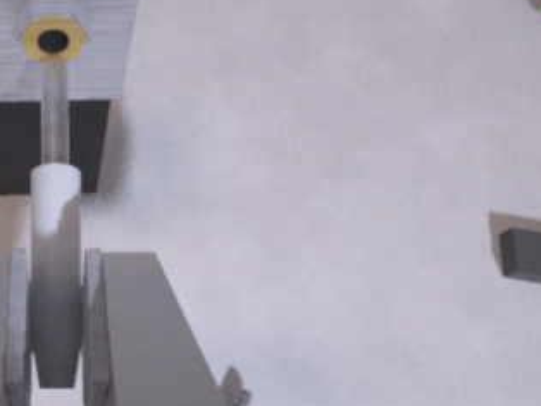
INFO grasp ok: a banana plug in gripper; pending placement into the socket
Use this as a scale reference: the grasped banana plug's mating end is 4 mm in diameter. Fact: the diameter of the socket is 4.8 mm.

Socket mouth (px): (53, 41)
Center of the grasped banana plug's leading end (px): (54, 64)
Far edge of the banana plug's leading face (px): (54, 70)
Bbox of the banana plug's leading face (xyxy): [45, 58, 63, 70]
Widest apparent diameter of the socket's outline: 32 px
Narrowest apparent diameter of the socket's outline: 25 px
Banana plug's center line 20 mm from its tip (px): (55, 187)
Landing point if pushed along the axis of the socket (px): (54, 56)
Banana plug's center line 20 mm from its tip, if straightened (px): (58, 180)
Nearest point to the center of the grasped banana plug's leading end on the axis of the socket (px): (53, 49)

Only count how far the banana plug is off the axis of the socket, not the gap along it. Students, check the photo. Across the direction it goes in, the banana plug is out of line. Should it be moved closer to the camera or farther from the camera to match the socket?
Closer

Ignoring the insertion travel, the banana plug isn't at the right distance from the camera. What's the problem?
It's too far from the camera.

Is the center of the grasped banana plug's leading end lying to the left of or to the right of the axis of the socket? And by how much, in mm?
0.1 mm right

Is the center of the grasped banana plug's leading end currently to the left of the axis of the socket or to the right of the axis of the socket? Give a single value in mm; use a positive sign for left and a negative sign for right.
-0.1

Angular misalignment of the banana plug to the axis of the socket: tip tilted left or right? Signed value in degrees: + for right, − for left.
1.2

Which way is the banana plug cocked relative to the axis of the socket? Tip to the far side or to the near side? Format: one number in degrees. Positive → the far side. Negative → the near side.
-5.9

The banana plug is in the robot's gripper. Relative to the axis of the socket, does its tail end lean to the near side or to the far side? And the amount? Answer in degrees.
5.9° to the far side
